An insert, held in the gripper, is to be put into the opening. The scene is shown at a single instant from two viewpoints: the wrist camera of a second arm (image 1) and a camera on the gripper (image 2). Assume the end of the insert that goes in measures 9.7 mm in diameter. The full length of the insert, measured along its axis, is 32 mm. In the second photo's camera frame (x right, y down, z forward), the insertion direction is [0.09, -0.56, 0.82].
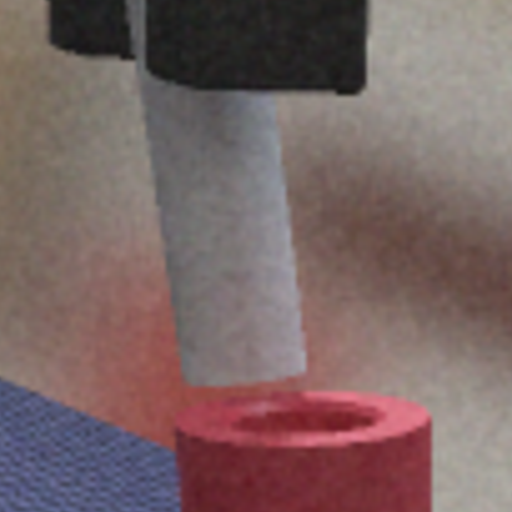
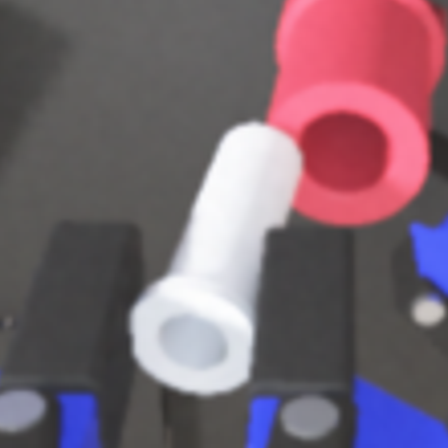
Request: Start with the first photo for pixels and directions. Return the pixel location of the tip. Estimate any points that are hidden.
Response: (245, 375)

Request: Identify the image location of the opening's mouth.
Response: (302, 416)

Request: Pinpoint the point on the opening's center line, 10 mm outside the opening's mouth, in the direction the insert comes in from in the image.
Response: (296, 276)

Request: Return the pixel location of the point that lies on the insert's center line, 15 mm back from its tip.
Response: (217, 171)

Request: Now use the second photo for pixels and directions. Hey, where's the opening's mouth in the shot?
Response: (344, 155)

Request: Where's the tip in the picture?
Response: (261, 160)

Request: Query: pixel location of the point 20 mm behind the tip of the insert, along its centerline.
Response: (221, 265)

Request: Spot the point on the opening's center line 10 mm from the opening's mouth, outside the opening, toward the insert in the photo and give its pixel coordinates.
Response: (337, 201)

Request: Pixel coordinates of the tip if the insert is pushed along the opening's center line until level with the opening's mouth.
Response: (262, 154)

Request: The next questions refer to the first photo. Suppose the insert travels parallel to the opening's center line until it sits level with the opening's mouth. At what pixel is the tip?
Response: (246, 394)

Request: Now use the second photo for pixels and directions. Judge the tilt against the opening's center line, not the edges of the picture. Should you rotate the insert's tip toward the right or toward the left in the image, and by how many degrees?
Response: Toward the left, 4°

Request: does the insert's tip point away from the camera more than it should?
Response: no

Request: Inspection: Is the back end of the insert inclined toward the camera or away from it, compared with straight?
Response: The back end is inclined 4° away from the camera.

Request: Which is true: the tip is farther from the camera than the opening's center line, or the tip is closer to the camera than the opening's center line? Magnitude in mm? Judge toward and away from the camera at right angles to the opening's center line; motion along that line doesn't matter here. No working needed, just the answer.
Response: 2.0 mm farther

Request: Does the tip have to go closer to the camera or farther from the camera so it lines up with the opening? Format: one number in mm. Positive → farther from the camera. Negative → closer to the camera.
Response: -2.0
